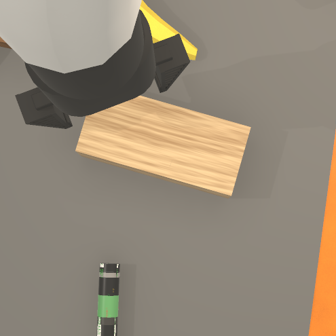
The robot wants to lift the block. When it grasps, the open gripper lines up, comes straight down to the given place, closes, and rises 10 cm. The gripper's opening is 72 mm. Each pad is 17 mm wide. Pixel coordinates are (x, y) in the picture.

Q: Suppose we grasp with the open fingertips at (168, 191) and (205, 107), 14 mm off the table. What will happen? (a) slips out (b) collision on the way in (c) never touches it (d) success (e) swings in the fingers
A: d
